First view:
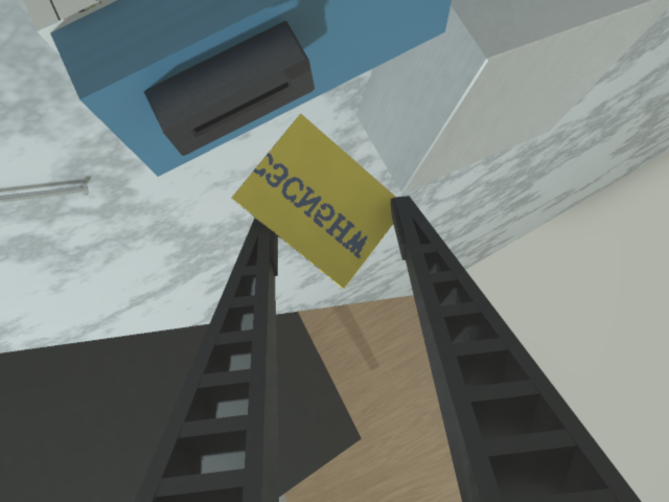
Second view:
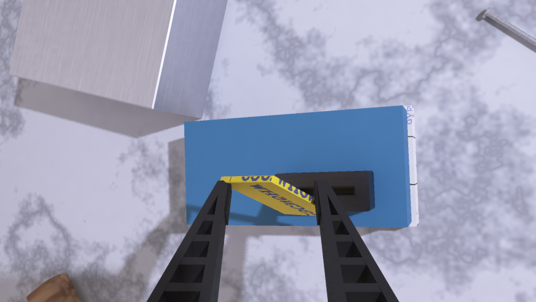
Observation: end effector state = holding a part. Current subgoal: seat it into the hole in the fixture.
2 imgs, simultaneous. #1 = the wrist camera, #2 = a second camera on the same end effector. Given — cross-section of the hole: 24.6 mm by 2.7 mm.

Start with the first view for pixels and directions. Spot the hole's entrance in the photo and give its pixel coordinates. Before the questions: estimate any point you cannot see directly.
[242, 109]
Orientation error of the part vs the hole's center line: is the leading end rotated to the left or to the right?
left
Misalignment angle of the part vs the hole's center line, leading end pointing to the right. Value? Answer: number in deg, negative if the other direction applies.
-22.5
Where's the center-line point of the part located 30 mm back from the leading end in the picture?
[368, 241]
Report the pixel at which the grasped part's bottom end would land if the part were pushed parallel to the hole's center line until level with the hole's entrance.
[235, 96]
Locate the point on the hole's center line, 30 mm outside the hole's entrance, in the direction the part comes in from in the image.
[299, 217]
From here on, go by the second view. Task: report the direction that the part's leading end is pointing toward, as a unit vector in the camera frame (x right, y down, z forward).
[0.68, 0.40, 0.62]
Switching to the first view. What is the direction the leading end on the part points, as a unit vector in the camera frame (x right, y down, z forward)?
[-0.76, -0.62, -0.21]
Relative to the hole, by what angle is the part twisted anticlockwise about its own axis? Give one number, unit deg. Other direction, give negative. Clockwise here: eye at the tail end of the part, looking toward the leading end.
-5.3
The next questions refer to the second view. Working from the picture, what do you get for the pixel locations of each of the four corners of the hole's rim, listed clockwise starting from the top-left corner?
[289, 188], [353, 187], [353, 195], [289, 195]
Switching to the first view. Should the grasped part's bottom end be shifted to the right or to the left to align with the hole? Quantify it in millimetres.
right, 0.3 mm
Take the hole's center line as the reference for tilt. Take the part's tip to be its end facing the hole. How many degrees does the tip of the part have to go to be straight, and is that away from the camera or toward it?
25.9°, away from the camera
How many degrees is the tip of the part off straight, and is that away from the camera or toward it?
25.9°, toward the camera
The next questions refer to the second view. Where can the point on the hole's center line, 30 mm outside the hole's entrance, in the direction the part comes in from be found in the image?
[296, 197]
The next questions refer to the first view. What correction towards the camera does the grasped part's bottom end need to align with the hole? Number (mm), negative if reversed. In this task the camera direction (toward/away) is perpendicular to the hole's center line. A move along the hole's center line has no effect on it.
-6.3
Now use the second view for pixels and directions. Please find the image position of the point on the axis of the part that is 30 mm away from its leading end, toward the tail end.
[249, 181]
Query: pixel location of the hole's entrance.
[320, 191]
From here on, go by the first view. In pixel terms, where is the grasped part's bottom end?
[265, 155]
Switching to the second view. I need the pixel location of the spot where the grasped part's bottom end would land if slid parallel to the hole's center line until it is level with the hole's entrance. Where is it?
[322, 208]
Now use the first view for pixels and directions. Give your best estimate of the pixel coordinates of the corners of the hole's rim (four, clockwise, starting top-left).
[193, 130], [288, 82], [290, 88], [197, 135]
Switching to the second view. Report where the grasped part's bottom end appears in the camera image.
[310, 212]
